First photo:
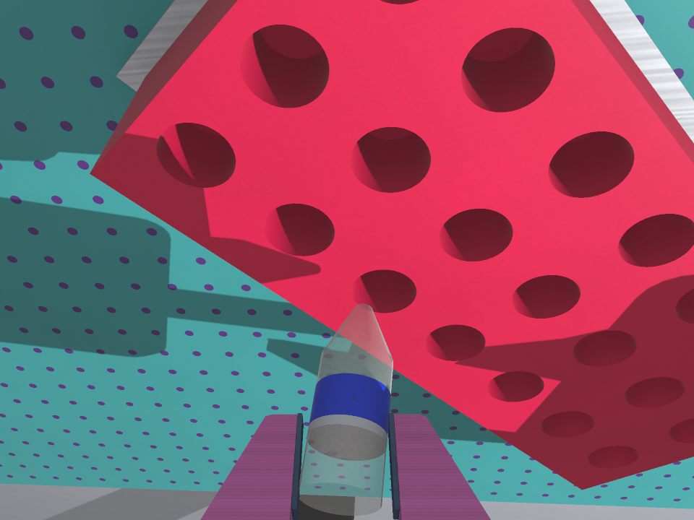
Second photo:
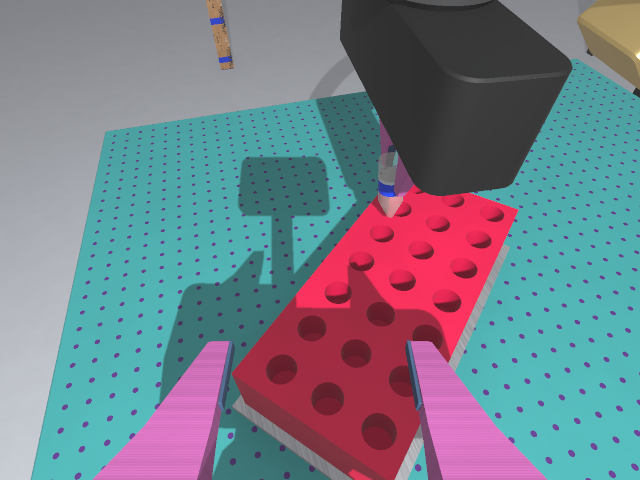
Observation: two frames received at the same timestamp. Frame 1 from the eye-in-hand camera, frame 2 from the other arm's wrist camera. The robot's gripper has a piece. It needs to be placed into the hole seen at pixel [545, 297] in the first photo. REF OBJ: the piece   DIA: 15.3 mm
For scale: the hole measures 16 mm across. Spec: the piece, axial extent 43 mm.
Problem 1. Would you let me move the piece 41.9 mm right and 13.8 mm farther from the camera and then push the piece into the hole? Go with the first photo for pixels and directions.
No. Swing the piece's back end 4° right and 2° closer to the camera, pivoting on its leading end. Then make that move, and guide it straight in.

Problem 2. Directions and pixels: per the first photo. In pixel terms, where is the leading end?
(363, 308)

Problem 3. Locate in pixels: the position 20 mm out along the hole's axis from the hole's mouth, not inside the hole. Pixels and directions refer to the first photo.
(561, 366)

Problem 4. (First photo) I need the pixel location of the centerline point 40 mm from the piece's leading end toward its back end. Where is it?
(341, 483)

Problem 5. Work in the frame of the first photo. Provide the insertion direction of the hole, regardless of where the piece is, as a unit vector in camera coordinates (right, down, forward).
[0.06, -0.71, 0.70]

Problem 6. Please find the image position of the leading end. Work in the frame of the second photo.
(389, 215)

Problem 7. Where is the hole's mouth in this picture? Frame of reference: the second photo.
(402, 279)

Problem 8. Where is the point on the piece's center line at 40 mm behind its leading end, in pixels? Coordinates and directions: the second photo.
(391, 163)

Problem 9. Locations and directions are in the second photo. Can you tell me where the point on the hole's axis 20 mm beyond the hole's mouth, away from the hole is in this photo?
(406, 258)

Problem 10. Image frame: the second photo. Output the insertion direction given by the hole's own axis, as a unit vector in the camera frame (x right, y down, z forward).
[0.03, 0.67, 0.74]

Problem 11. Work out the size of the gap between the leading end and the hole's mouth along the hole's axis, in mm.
10.6 mm

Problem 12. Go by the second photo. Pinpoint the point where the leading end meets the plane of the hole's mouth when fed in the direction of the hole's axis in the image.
(388, 227)

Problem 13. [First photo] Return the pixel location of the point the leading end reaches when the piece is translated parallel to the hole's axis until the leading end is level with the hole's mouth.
(365, 274)
